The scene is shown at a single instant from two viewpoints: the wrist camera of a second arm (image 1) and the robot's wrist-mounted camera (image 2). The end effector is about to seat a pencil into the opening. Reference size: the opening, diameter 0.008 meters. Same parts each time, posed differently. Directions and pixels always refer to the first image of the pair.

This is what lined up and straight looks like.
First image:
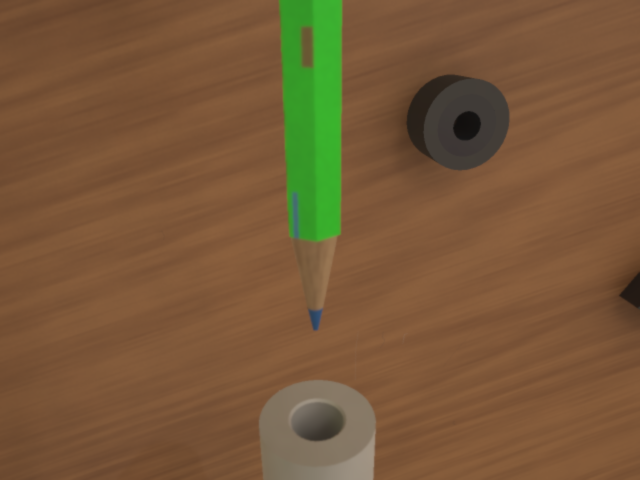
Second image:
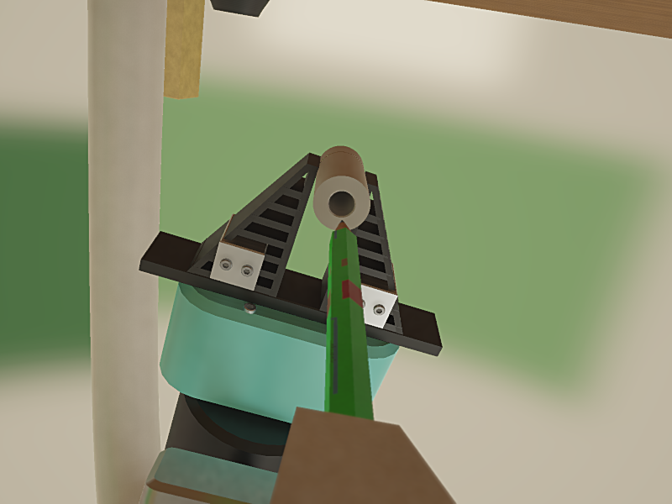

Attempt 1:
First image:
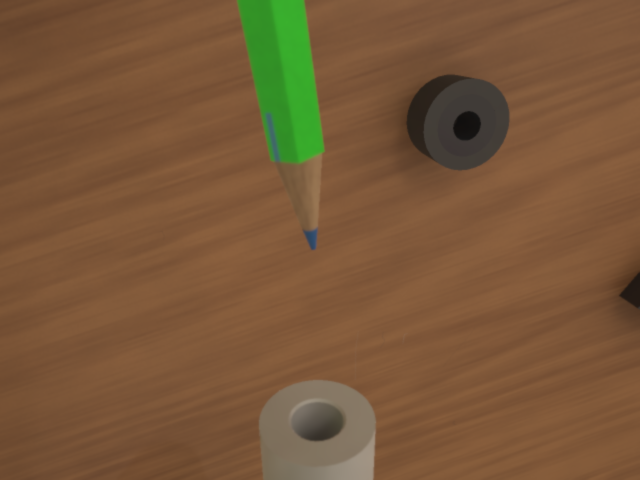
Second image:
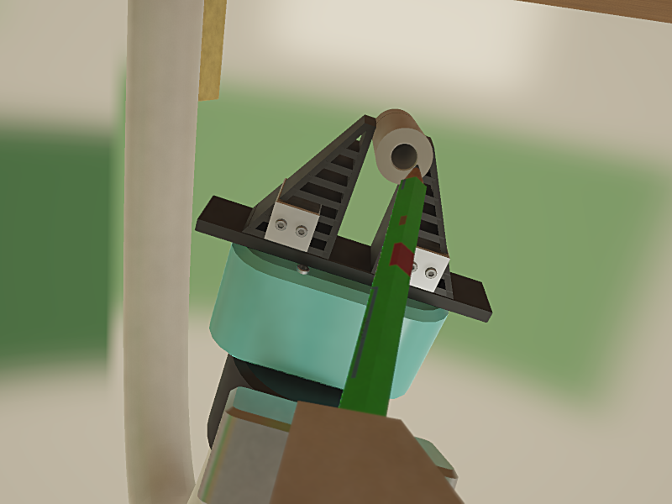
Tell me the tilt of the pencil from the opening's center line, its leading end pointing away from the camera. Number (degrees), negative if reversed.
12.8
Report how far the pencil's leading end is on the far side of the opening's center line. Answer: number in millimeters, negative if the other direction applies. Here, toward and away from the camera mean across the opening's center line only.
3.5
